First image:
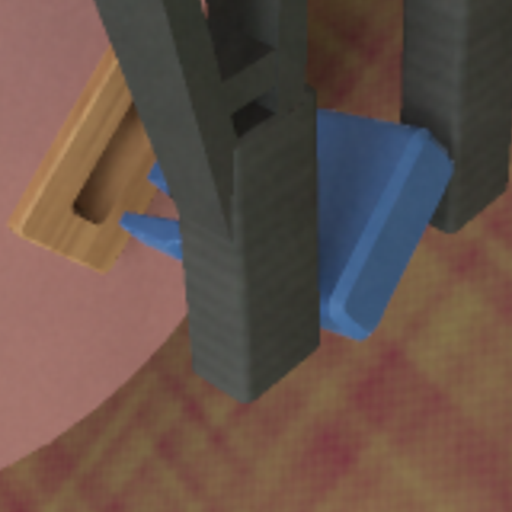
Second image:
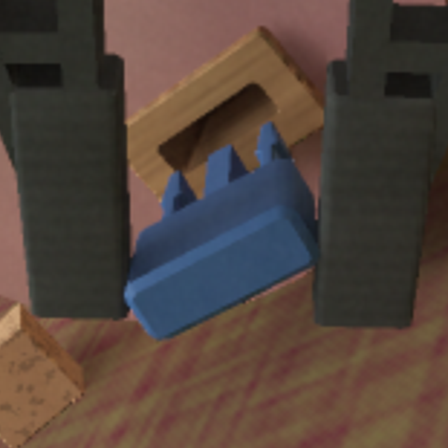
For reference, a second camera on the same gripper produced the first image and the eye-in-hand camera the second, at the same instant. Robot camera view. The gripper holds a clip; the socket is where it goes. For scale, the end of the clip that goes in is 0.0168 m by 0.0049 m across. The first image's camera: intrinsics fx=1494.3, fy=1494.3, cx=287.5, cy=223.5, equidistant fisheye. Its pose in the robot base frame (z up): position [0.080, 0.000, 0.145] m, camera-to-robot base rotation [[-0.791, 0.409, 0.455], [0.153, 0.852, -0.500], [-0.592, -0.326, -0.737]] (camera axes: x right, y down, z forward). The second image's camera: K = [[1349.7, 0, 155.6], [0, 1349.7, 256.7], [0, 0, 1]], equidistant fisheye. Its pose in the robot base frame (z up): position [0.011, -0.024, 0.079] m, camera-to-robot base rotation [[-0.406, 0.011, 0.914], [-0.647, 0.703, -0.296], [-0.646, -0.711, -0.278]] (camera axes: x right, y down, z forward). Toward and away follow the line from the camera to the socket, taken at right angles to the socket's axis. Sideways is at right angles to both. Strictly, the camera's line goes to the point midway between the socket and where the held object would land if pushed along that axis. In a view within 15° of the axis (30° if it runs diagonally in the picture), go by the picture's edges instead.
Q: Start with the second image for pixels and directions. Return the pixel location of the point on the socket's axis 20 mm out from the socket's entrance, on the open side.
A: (183, 208)
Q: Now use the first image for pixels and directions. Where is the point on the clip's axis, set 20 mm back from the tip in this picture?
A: (294, 208)
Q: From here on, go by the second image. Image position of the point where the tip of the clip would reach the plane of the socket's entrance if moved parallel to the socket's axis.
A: (234, 151)
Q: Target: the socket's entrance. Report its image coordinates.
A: (216, 130)
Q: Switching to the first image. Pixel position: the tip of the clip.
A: (163, 175)
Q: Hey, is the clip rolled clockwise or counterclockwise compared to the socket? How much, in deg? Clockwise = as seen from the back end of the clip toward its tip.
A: Clockwise, 9°
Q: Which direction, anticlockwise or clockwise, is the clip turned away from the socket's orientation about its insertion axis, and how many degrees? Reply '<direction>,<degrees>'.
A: clockwise,9
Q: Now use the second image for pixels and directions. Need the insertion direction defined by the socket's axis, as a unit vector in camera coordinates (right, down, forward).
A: [0.23, -0.53, 0.81]
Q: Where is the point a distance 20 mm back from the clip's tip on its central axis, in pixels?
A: (224, 225)
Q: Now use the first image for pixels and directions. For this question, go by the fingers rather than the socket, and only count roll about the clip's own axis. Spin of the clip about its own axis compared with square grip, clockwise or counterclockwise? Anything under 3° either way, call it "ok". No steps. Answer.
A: Counterclockwise
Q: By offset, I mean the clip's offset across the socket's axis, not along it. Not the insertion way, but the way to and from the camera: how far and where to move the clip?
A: 3.6 mm closer to the camera
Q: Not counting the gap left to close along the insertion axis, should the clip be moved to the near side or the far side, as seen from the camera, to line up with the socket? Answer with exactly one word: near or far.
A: near
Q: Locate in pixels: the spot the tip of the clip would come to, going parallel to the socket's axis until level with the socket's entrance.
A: (145, 163)
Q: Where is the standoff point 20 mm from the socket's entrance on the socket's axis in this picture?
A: (233, 221)
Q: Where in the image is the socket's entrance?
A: (124, 151)
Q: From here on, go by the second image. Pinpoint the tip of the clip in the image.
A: (229, 163)
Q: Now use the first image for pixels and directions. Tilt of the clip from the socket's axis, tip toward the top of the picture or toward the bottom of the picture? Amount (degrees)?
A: Down, 12°
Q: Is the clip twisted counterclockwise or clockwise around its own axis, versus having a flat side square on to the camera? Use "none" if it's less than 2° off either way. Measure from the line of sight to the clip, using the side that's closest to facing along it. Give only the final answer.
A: Clockwise
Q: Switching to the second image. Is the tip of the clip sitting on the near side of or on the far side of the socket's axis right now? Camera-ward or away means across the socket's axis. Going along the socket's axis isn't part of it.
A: Far side
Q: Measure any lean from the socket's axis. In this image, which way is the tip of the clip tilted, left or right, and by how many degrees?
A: Left, 6 degrees
